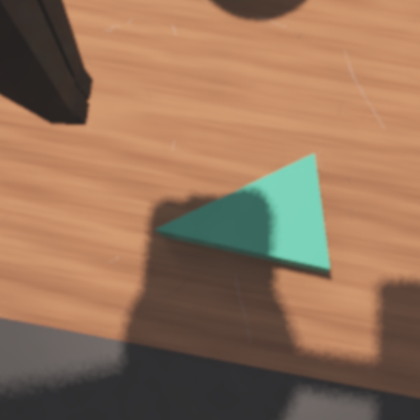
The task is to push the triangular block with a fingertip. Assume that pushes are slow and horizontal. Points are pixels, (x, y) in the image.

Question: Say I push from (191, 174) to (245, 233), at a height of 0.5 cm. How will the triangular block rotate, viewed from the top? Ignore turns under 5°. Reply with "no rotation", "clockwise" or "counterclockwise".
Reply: counterclockwise
